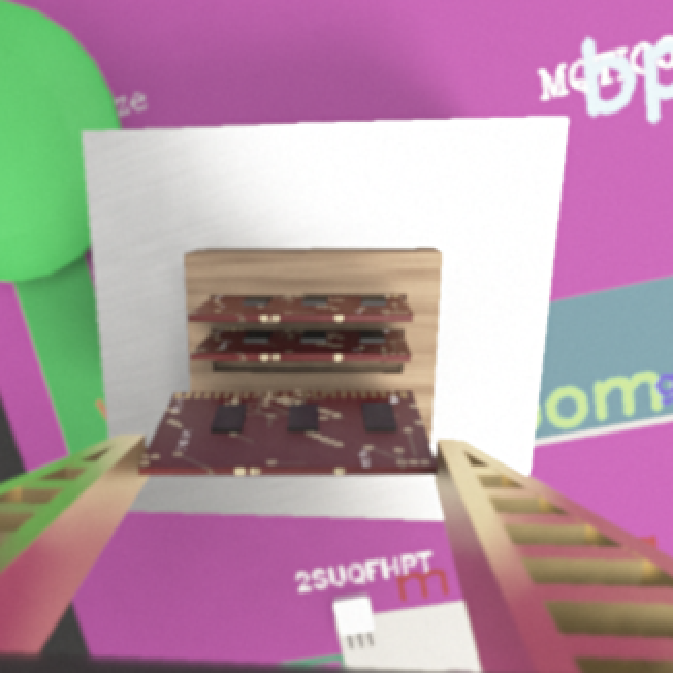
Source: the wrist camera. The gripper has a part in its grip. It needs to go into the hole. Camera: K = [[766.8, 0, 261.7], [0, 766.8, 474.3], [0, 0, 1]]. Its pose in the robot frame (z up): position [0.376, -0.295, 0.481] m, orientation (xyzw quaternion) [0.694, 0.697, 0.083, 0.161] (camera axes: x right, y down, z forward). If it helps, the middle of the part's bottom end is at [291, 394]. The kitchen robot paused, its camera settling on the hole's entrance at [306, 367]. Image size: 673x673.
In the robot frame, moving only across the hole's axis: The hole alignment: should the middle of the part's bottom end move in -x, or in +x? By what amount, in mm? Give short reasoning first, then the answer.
Move right ≈ 0.6 mm, along [0.02, 1.00, 0.00]
Move down in the image ≈ 3.7 mm, along [1.00, -0.02, 0.00]
x: 0.6 × 0.02 + 3.7 × 1.0 = 3.7 mm
Answer: +x, 3.7 mm
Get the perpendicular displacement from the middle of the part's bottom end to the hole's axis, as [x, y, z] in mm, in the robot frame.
[3.8, 0.6, 0.0]
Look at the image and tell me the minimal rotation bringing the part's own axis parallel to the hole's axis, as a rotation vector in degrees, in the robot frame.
[3, -6, 0]
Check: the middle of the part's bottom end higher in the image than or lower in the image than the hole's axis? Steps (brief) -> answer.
Leading end at [291, 394], hole at [306, 367]
Gap along the axis ≈ 45.1 mm
Pushed straight in, it lands at [304, 353]
Its miss has a component of 14.1 px up in the image
Scale that way ≈ 3.76 px/mm
Offset = 14.1 / 3.76 = 3.8 mm
Answer: Higher
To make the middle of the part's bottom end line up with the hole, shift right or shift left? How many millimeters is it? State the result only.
Right, 0.6 mm
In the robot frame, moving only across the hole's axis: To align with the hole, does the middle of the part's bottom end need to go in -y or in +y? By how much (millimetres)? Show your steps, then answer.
Move right ≈ 0.6 mm, along [0.02, 1.00, 0.00]
Move down in the image ≈ 3.7 mm, along [1.00, -0.02, 0.00]
y: 0.6 × 1.0 + 3.7 × -0.02 = 0.5 mm
Answer: +y, 0.5 mm
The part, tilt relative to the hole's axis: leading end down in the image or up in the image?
Up
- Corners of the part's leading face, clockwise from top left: [176, 392], [409, 390], [409, 397], [177, 399]
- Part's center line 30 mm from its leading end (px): [287, 454]
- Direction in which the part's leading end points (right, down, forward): [0.06, -0.43, 0.90]
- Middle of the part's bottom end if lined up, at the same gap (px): [294, 412]
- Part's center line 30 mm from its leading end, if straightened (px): [279, 437]
